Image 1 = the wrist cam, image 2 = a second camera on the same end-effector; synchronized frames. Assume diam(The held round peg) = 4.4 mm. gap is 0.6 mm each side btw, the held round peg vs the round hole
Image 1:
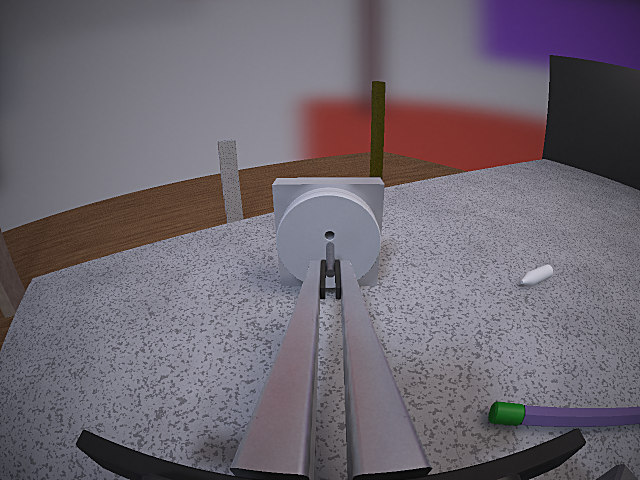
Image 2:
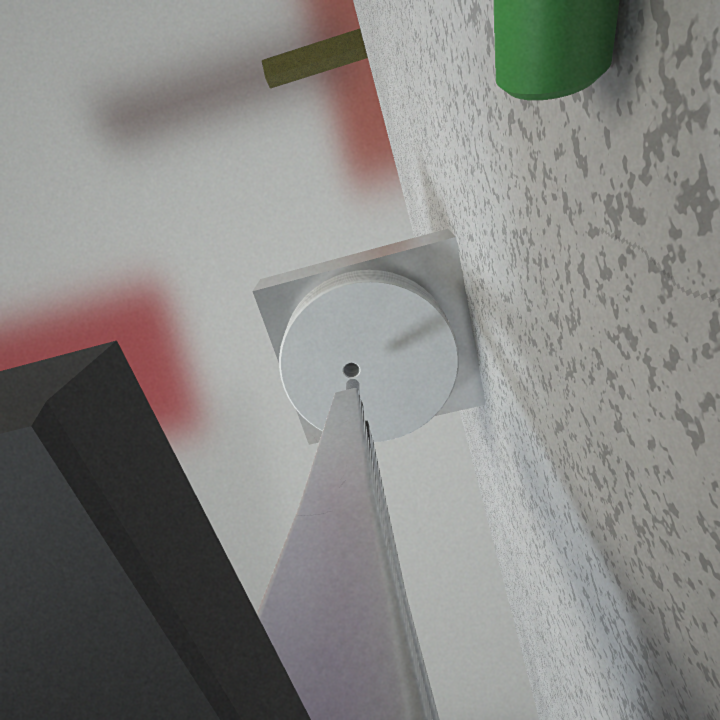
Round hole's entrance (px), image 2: x=351, y=370
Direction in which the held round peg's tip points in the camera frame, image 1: [0.00, -0.42, 0.91]
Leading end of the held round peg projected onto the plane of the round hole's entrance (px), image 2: x=352, y=369
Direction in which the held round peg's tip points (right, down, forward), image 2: [0.00, -0.42, 0.91]
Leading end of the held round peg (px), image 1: x=330, y=245
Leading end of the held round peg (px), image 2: x=352, y=384
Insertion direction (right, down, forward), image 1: [0.00, -0.42, 0.91]
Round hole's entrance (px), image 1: x=329, y=235
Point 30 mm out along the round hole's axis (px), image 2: x=351, y=416
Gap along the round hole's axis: 11 mm
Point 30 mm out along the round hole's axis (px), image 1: x=329, y=262
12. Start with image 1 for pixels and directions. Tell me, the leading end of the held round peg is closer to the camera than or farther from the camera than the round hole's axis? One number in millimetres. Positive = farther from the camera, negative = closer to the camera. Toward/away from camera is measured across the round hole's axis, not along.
1
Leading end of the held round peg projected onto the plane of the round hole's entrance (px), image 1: x=330, y=236
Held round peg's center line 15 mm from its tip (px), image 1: x=330, y=259
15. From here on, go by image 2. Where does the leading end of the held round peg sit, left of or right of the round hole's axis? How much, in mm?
0 mm
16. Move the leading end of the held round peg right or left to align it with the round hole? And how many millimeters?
0 mm
